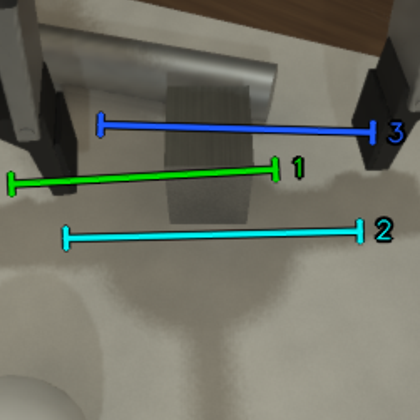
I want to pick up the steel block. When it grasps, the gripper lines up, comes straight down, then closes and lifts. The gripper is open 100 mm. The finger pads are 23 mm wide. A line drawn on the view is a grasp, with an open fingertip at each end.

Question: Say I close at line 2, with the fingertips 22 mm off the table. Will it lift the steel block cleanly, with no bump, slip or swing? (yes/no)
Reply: no
